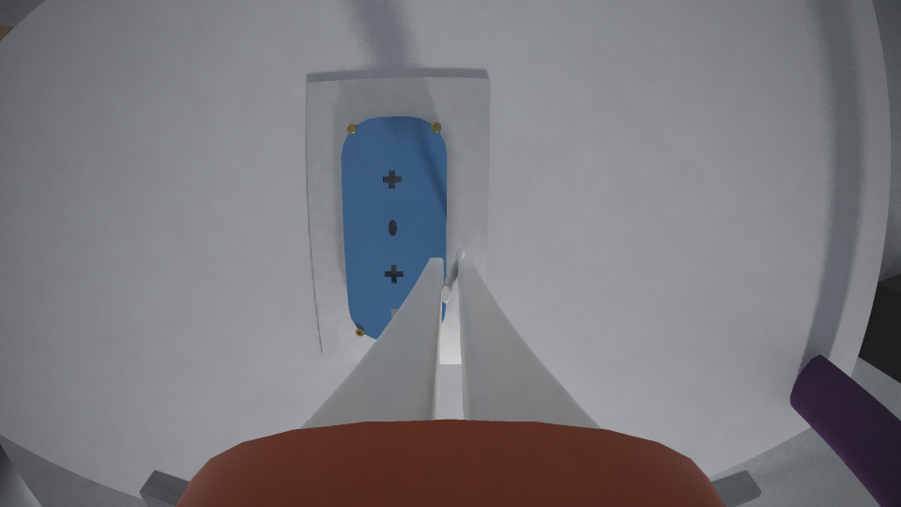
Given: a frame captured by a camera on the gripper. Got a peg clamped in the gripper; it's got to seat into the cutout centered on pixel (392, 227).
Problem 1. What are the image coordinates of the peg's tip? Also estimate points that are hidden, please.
[461, 252]
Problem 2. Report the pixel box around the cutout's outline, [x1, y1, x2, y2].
[388, 219, 396, 235]
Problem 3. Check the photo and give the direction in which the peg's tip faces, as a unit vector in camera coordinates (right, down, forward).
[0.13, -0.27, 0.96]
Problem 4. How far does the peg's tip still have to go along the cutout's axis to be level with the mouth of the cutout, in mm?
Unclear when looking along the axis: roughly 3 to 23 mm. A look from the side would help.
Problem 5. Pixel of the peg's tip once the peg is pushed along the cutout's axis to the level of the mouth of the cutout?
[460, 249]
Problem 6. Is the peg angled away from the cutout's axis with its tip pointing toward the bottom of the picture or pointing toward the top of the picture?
up
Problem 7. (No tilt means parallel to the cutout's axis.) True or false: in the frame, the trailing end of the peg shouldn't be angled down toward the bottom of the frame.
True
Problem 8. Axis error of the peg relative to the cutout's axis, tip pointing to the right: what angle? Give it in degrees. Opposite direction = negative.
10
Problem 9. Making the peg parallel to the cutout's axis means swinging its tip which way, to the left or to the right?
left
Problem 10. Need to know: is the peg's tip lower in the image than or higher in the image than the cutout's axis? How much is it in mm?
lower, 11 mm
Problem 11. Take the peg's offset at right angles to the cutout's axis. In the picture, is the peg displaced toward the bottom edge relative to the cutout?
Yes
